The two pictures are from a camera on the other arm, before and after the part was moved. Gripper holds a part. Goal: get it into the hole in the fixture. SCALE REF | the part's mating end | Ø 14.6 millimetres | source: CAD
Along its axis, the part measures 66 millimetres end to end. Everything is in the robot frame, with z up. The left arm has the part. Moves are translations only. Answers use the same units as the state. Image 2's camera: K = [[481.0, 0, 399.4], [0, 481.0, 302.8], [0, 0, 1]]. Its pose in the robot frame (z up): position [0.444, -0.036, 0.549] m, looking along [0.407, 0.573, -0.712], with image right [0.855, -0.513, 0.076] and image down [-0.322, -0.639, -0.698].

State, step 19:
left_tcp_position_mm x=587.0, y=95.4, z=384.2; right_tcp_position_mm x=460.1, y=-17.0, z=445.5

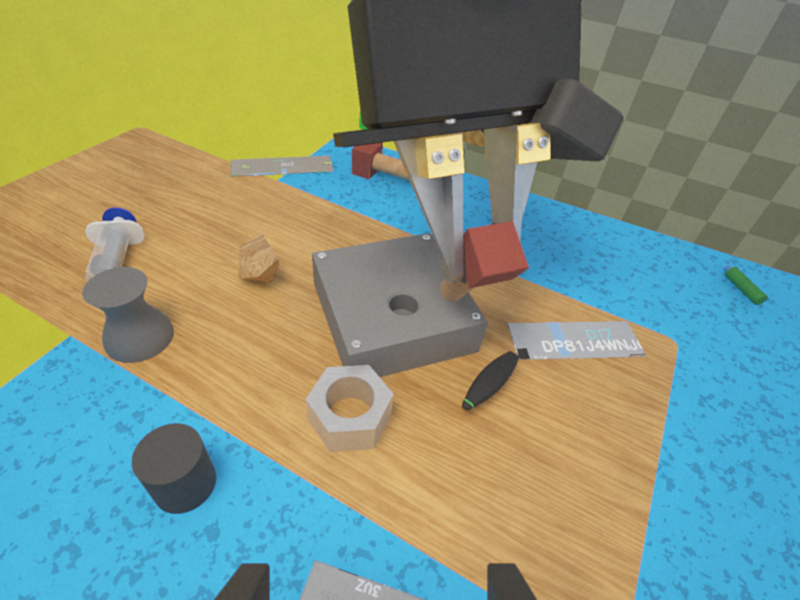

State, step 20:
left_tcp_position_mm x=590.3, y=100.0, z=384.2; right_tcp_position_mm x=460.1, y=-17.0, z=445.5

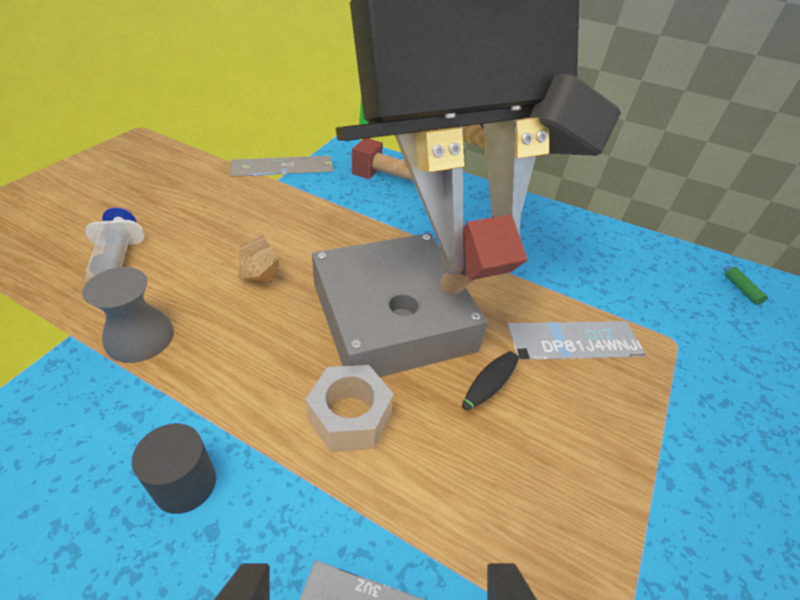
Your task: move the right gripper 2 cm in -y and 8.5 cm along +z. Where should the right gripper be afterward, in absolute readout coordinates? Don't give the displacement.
x=460.1, y=-37.0, z=530.5
